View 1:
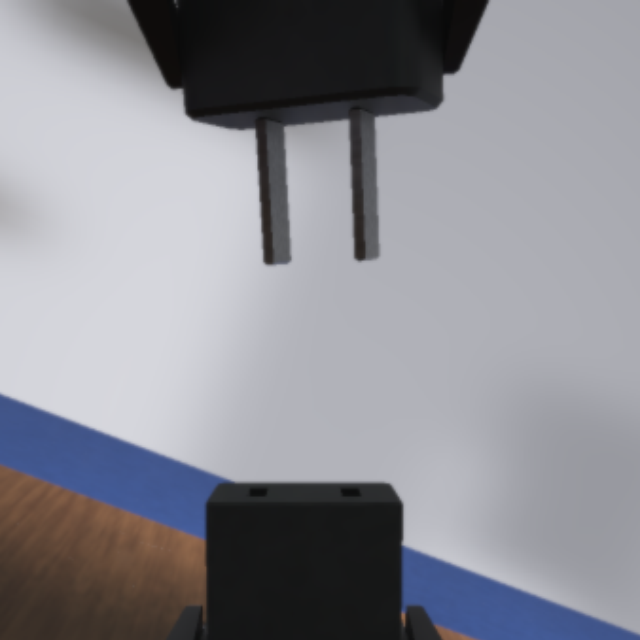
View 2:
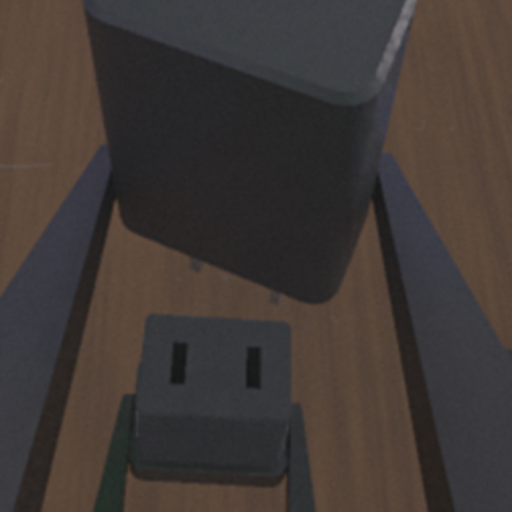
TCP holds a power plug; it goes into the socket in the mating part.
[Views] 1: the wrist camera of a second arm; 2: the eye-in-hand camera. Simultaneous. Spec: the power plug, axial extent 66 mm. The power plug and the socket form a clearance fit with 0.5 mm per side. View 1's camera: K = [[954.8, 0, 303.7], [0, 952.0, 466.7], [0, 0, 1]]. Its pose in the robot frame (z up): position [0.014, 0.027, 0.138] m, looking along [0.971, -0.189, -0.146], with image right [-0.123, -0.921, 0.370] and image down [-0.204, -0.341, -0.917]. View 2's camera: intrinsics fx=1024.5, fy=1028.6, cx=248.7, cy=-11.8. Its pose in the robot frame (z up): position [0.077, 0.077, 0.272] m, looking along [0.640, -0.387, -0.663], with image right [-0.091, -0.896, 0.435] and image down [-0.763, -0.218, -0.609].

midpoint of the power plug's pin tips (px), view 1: (321, 262)
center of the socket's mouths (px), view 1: (304, 491)
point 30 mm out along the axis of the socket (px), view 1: (304, 269)
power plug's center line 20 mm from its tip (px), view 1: (314, 104)
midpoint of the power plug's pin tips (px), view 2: (242, 270)
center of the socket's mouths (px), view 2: (216, 365)
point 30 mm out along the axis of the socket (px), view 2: (226, 276)
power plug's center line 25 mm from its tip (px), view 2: (244, 188)
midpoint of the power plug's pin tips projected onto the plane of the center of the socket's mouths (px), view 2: (230, 362)
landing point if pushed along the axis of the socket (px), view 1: (321, 491)
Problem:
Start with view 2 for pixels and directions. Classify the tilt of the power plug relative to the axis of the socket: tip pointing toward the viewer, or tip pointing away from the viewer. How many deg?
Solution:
5.6° away
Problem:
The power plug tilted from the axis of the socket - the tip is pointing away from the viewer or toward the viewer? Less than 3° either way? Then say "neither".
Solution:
away
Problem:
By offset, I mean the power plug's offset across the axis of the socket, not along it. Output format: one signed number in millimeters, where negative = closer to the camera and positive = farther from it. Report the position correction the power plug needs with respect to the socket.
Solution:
-0.7
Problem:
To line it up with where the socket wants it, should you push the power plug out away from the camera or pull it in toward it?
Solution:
Pull in
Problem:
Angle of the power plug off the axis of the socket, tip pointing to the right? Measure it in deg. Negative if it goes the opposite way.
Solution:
2.6
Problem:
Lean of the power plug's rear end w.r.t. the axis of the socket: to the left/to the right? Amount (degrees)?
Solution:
2.6° left
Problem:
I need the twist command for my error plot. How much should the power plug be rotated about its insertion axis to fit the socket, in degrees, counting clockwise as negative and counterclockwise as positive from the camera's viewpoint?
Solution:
21.0°
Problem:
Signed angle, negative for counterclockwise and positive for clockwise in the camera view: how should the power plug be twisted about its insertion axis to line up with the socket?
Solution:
-21.0°
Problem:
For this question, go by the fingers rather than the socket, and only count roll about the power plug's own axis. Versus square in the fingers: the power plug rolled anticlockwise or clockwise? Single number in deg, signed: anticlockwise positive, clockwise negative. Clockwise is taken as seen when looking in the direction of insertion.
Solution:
-21.4
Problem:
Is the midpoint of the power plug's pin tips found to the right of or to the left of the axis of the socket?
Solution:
right
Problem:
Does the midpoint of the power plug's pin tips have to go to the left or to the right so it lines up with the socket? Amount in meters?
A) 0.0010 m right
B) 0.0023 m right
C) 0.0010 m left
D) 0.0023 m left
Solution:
D
